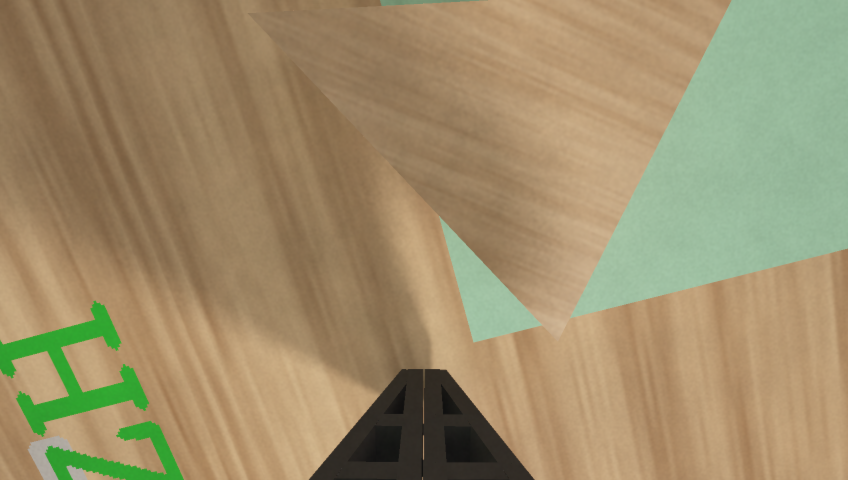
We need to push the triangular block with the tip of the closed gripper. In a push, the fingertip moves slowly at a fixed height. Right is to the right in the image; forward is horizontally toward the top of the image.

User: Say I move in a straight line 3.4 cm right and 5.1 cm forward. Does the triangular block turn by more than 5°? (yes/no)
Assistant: yes

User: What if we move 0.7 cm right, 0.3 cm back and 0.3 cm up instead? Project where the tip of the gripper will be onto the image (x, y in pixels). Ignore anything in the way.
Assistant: [460, 420]
